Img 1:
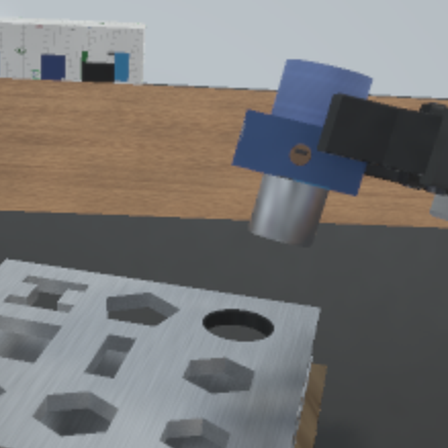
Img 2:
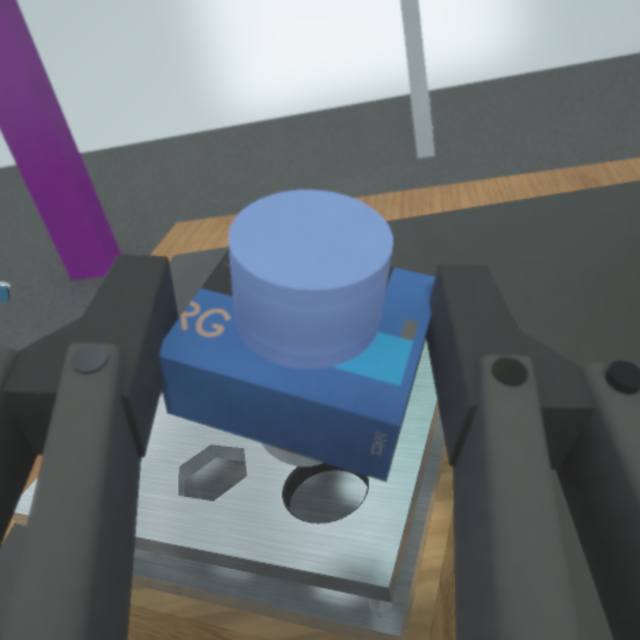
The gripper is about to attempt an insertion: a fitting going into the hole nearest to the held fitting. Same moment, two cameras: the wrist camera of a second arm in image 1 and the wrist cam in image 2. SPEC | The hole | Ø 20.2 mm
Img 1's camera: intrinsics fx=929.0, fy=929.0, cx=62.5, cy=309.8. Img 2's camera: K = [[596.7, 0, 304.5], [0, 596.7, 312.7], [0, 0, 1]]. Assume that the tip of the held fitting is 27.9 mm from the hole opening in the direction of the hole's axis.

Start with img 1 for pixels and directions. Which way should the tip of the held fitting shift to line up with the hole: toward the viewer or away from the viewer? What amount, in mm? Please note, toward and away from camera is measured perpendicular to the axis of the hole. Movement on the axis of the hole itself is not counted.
toward, 3 mm
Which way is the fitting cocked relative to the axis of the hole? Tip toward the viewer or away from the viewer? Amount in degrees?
toward, 16 degrees
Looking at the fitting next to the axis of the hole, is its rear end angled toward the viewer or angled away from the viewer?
away
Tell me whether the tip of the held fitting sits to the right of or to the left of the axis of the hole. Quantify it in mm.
right, 9 mm
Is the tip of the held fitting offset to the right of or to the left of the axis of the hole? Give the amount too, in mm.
right, 9 mm
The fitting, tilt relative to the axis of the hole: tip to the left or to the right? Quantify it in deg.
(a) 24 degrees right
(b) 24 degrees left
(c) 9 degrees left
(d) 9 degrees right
c
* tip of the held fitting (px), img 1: (279, 238)
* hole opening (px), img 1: (238, 324)
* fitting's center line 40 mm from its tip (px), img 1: (319, 102)
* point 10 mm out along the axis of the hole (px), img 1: (241, 295)
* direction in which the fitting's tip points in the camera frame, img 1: [-0.24, 0.95, 0.21]
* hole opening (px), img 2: (325, 486)
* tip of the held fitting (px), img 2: (303, 427)
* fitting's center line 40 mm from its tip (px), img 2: (308, 281)
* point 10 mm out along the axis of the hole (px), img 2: (317, 457)
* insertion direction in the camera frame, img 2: [0.21, 0.84, 0.51]
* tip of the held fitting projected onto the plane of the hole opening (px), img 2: (328, 517)
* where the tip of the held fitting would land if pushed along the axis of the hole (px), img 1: (267, 324)
